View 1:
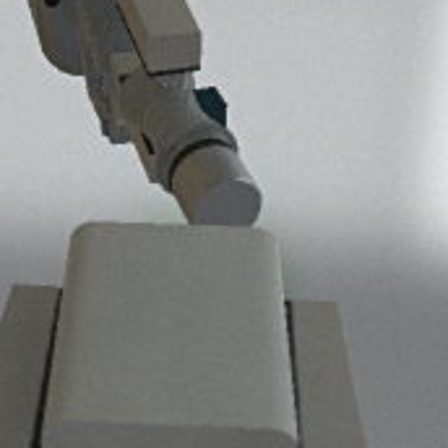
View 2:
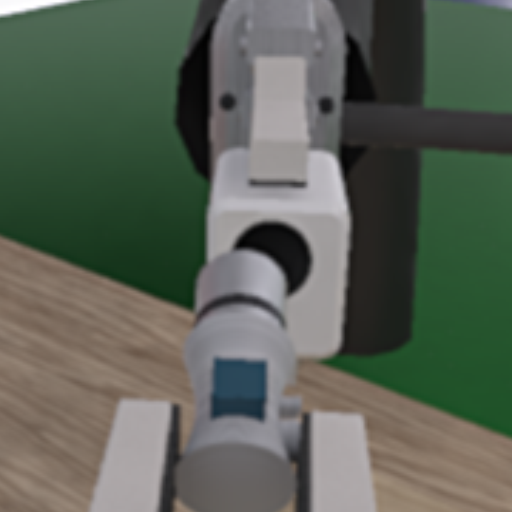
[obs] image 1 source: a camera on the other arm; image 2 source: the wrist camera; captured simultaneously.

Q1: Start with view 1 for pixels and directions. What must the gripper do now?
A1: Tilt the grasped object's tail end 18.7° right and 2.4° away from the camera, pivoting on its leading end. Shift the grasped object 5.4 mm left and 5.8 mm towards the camera. Then push it straight in.
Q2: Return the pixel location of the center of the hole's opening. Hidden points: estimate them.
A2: (200, 292)
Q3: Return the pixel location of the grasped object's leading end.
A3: (227, 212)
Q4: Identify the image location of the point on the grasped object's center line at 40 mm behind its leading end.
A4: (165, 108)
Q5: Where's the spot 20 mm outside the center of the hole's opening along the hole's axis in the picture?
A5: (199, 222)
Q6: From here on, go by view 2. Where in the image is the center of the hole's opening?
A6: (271, 261)
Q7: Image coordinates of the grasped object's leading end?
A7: (241, 285)
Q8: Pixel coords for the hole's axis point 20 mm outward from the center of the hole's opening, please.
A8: (270, 296)
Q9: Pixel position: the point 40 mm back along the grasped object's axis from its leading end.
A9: (235, 453)
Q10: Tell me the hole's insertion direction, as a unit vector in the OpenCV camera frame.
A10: [0.02, -0.53, 0.85]
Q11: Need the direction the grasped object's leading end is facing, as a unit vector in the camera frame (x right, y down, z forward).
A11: [0.02, -0.78, 0.63]
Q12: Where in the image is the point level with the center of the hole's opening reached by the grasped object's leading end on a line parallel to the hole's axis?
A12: (246, 232)
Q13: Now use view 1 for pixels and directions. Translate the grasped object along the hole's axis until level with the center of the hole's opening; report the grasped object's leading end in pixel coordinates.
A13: (231, 316)
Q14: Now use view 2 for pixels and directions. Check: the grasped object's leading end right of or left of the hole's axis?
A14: Left
